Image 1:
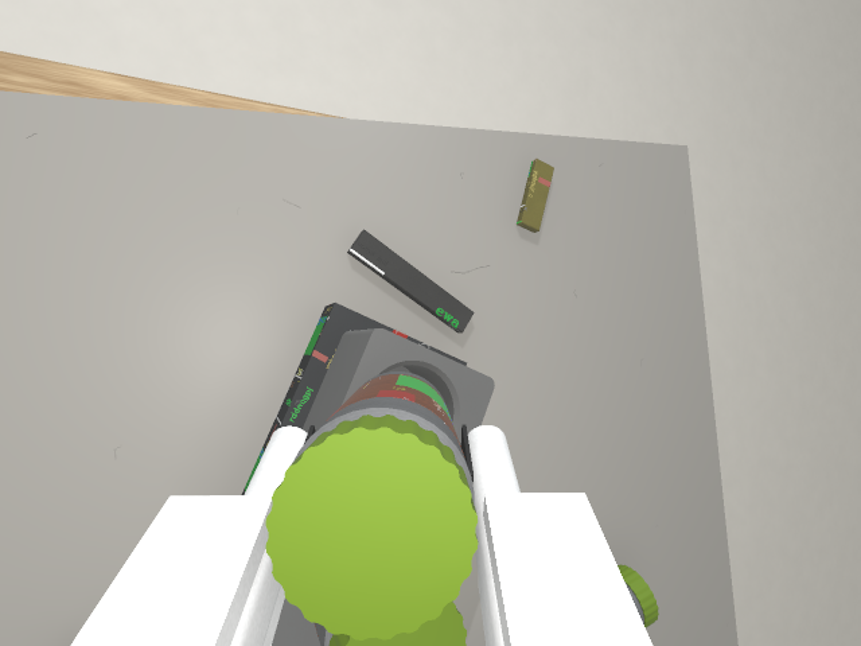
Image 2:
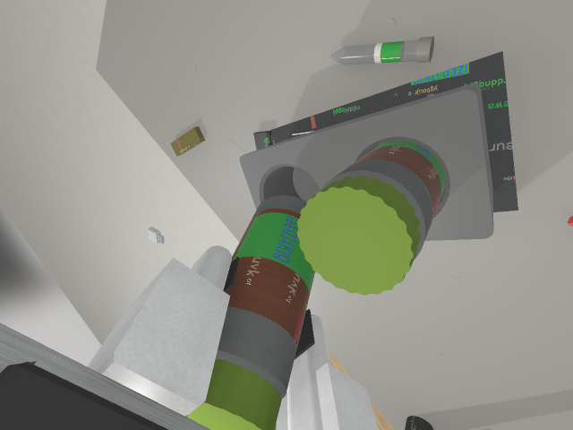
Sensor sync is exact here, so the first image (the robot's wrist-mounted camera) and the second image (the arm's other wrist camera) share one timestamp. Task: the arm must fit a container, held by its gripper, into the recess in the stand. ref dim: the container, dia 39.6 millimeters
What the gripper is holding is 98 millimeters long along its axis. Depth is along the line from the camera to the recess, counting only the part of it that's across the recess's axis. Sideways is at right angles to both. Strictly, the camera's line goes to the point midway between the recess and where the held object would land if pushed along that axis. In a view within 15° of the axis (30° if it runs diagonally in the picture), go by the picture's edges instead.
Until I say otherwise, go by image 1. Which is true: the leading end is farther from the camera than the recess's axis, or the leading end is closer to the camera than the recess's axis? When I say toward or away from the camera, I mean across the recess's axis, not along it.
closer
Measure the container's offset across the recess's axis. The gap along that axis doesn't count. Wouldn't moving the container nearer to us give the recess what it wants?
No
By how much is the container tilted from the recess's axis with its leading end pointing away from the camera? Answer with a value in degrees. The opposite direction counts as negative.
19
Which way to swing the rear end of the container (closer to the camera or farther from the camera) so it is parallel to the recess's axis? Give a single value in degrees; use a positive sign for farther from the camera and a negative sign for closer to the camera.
19
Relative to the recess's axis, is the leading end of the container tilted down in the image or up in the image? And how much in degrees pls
up, 11 degrees
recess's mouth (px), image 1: [411, 414]
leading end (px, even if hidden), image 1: [397, 421]
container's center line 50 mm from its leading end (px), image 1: [389, 457]
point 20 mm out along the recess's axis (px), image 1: [430, 421]
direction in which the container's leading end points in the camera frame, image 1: [-0.02, 0.01, 1.00]
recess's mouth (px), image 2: [289, 200]
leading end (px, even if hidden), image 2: [290, 221]
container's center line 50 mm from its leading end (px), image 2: [262, 296]
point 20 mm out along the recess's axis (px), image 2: [270, 213]
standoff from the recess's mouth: 11 mm
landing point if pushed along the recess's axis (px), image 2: [300, 213]
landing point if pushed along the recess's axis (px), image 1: [389, 417]
